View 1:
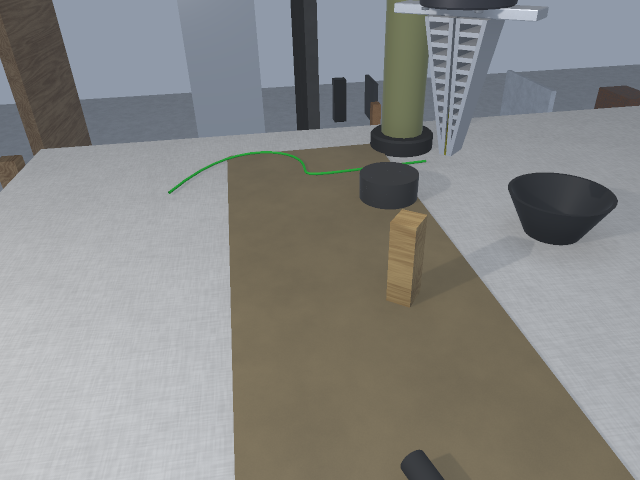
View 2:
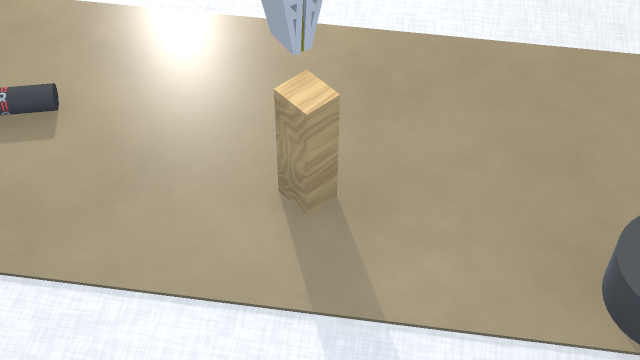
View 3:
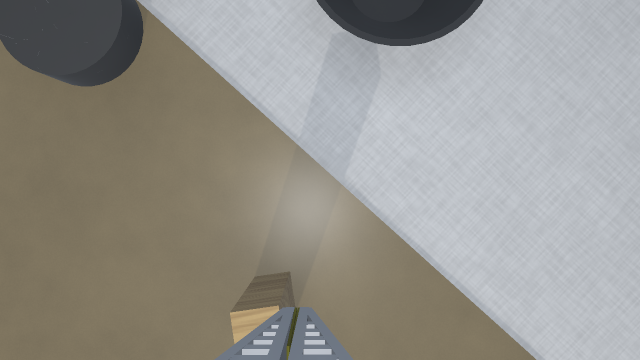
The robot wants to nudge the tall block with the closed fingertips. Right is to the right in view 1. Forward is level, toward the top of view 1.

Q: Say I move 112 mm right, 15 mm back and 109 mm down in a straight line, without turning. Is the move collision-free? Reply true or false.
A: true
